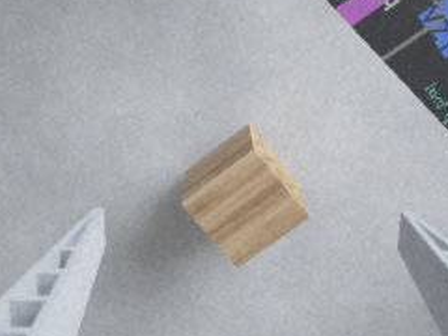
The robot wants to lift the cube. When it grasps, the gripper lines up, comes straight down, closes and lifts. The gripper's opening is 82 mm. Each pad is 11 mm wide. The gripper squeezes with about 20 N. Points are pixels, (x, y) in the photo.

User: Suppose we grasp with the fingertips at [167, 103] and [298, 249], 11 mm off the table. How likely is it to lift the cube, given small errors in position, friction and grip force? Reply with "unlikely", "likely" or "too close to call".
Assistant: likely
